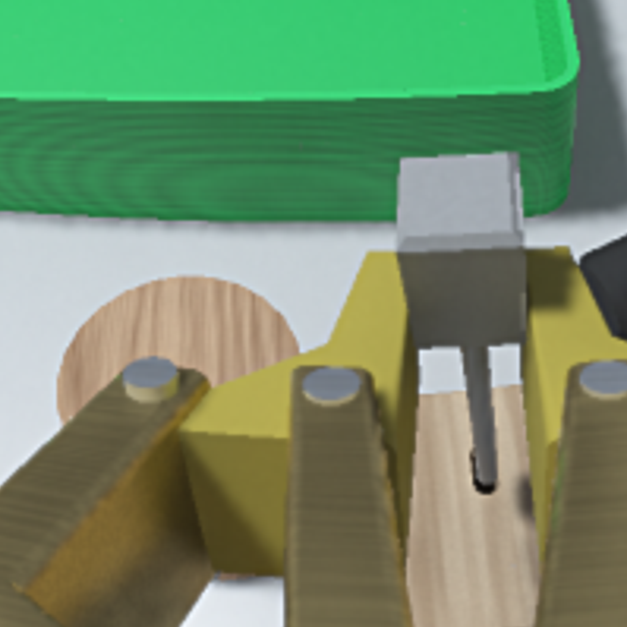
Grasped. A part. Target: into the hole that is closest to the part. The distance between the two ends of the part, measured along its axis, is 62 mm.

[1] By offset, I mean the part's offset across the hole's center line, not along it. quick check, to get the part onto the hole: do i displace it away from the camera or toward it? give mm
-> away from the camera, 4 mm

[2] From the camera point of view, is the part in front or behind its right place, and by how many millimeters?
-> In front, 4 mm

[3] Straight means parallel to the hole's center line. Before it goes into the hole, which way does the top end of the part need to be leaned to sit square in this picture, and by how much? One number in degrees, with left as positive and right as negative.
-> -2.2°

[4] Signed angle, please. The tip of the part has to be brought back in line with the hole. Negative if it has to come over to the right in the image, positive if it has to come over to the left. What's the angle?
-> 2.2°
